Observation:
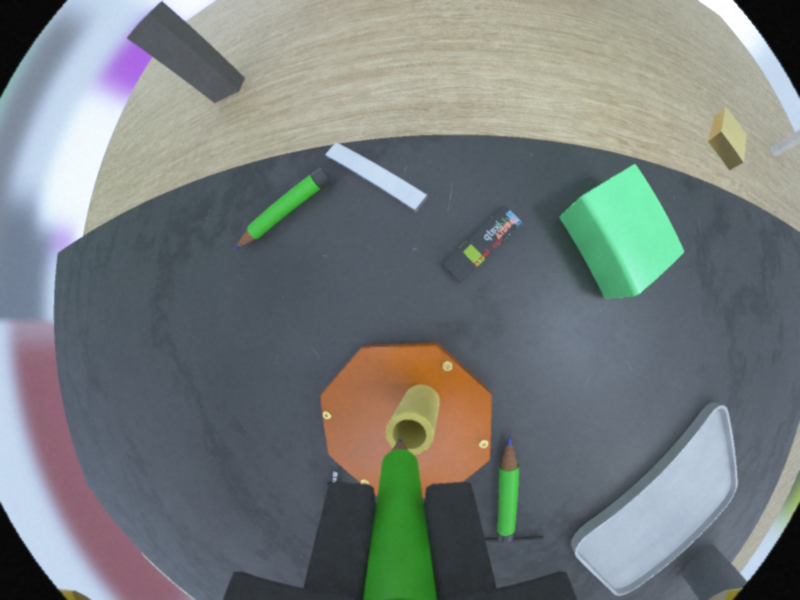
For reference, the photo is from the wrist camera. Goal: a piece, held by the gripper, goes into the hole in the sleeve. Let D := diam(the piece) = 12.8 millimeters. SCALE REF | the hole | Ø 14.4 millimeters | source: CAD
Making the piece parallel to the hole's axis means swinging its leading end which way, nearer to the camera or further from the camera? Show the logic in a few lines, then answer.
Leading end at [400, 440]
50 mm back along its center line: [400, 513]
If it were straight, that would be at [363, 516]
The difference has a component of 13.4 px nearer to the camera
At about 2.49 px/mm, that's 13.4 / 2.49 = 5.4 mm
Its rear end leans asin(5.4 / 50) = 6° that way, so its leading end points further from the camera
So: Nearer
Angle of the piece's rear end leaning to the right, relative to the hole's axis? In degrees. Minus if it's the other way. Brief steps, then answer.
Leading end at [400, 440]
50 mm back along its center line: [400, 513]
If it were straight, that would be at [363, 516]
The difference has a component of 31.3 px to the right
At about 3.78 px/mm, that's 31.3 / 3.78 = 8.3 mm
Its rear end leans asin(8.3 / 50) = 10° that way, so its leading end points to the left
So: 10
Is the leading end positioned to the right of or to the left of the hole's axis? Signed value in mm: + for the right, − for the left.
-2.7
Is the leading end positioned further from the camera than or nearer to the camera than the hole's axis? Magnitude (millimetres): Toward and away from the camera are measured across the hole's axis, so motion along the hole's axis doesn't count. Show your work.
Leading end at [400, 440], hole at [409, 434]
Gap along the axis ≈ 0.3 mm
Pushed straight in, it lands at [400, 439]
Its miss has a component of 8.2 px further from the camera
Scale that way ≈ 2.03 px/mm
Offset = 8.2 / 2.03 = 4.0 mm
So: Further, 4.0 mm
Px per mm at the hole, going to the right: 2.4
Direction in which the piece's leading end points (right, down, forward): [0.00, 0.08, 1.00]
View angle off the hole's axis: 27°
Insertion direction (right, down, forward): [0.19, 0.03, 0.98]
